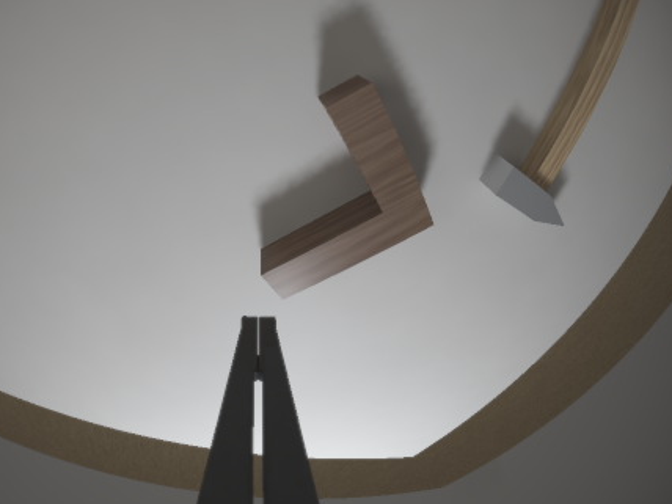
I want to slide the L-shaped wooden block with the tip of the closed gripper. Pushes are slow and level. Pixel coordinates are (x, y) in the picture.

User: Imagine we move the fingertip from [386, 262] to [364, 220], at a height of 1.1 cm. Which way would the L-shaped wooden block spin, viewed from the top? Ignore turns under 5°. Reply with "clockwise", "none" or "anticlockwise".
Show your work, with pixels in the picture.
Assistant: In the picture, it goes mostly up.
The center of mass is at [354, 203].
The push's line passes through the center of mass.
Pushing up, through the center of mass, slides it with almost no turn.
Answer: none
